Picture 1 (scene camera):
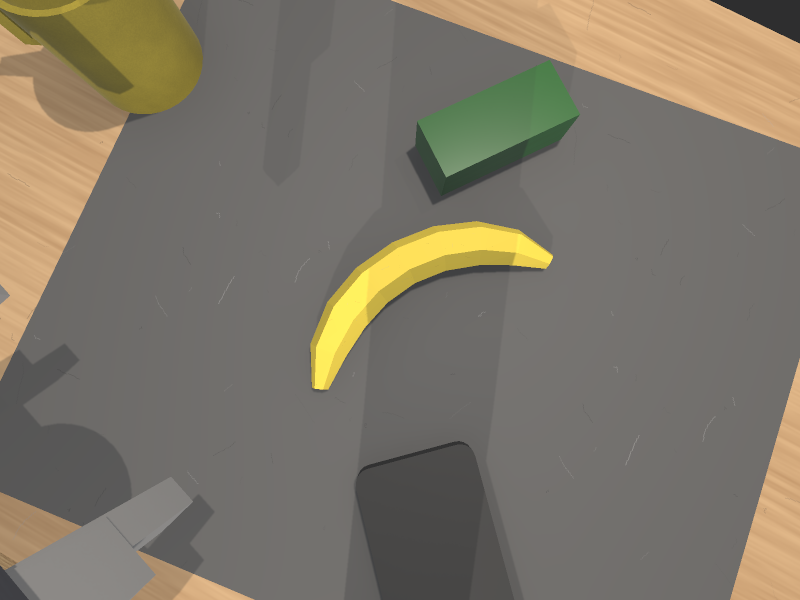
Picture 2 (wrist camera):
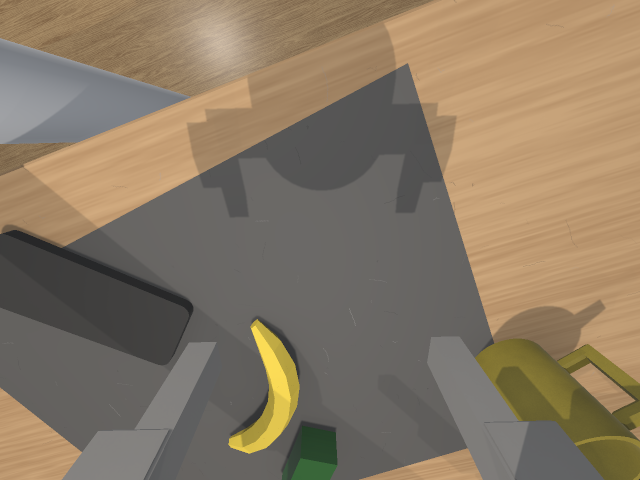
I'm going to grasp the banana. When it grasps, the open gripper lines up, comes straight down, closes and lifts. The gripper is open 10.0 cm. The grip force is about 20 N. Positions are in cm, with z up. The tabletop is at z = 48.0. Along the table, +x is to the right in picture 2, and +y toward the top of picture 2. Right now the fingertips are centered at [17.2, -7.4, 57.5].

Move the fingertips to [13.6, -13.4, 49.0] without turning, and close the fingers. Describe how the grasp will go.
It slips out of the fingers as they lift.

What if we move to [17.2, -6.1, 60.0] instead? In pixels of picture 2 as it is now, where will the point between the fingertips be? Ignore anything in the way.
[325, 370]

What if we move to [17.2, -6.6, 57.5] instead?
[325, 336]

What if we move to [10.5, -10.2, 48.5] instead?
[241, 295]

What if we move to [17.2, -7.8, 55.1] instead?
[323, 323]

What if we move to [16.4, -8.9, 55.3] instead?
[309, 341]

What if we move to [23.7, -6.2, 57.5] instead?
[465, 330]

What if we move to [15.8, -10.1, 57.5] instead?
[297, 389]
